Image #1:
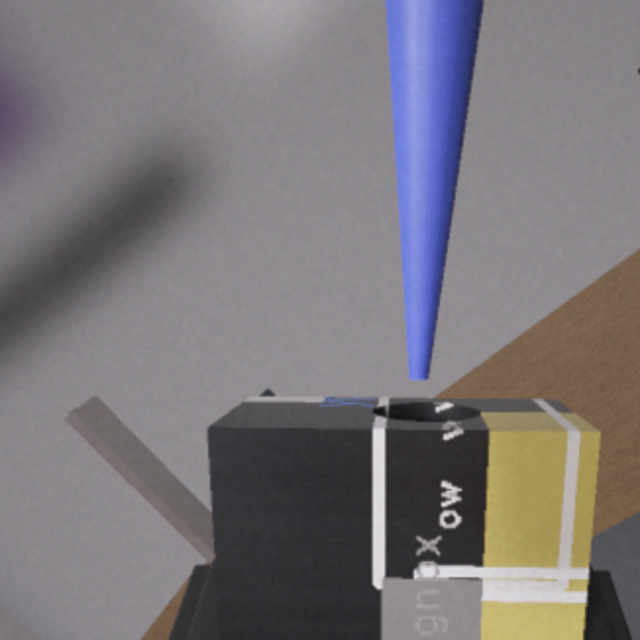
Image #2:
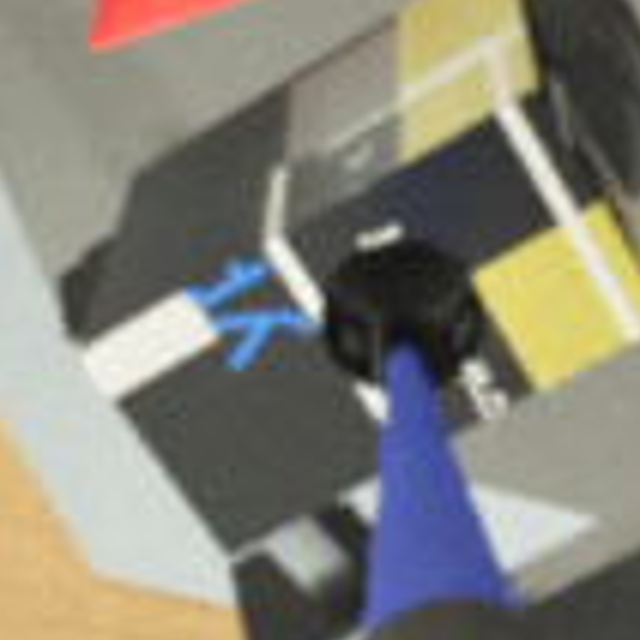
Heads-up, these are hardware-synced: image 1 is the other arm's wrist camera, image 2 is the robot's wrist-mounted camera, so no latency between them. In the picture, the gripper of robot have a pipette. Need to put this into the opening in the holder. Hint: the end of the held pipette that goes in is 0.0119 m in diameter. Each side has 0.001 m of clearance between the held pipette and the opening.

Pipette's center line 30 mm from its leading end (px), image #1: (430, 109)
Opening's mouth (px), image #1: (426, 411)
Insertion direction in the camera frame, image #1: [-0.01, 0.97, 0.26]
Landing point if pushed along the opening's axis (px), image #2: (401, 342)
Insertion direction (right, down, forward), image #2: [-0.04, -0.56, 0.83]
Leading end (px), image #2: (402, 362)
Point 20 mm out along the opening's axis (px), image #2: (404, 415)
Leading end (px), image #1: (419, 378)
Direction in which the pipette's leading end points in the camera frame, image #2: [-0.10, -0.60, 0.79]
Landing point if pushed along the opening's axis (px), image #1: (418, 414)
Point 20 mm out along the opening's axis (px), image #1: (429, 248)
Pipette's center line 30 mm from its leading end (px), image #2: (430, 544)
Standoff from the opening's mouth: 4.5 mm
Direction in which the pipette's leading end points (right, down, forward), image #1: [-0.03, 0.94, 0.33]
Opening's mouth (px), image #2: (401, 318)

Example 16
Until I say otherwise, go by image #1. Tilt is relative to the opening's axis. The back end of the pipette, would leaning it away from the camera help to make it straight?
Yes

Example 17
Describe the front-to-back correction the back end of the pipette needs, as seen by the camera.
Leaning away from the camera

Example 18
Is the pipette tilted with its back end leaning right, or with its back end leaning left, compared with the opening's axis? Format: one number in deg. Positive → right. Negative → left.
1

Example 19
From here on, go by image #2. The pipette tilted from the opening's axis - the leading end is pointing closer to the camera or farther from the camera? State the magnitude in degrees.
Closer, 3°

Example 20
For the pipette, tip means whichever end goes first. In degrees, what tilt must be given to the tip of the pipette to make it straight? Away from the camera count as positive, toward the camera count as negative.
+3°
